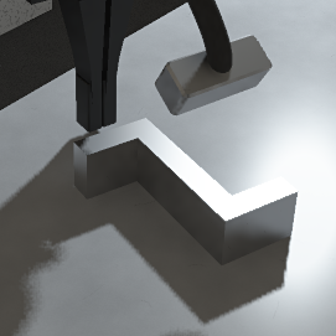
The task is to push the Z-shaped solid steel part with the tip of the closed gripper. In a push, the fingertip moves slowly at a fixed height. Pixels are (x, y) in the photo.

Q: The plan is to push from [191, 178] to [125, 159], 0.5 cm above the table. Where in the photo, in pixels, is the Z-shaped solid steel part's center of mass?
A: [181, 188]

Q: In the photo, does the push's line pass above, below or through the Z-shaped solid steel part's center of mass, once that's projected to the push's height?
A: Above it

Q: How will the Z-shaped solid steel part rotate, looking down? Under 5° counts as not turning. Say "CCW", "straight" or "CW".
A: CCW
